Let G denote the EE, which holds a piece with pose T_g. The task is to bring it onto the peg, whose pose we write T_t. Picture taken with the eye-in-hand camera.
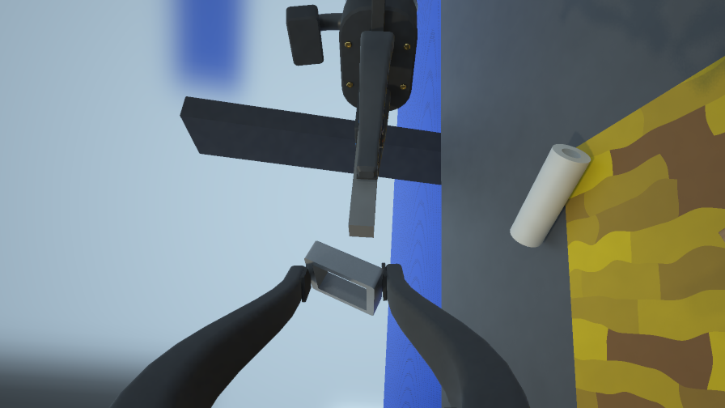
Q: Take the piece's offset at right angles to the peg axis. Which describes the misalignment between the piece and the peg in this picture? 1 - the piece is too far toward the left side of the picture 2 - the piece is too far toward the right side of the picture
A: 1
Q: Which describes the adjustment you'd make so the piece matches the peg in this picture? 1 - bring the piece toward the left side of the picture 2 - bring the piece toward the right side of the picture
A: 2
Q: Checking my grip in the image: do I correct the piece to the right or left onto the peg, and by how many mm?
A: Right, 3.8 mm
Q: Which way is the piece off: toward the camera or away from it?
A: Toward the camera, 20.3 mm.
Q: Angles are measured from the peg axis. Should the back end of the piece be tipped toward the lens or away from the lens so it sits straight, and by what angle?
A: Away from the lens, 3°
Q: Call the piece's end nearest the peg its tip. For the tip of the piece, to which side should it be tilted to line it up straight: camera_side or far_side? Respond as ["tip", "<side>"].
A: ["tip", "camera_side"]
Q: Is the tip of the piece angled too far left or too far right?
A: Too far right
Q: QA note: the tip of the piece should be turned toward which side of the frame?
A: Left
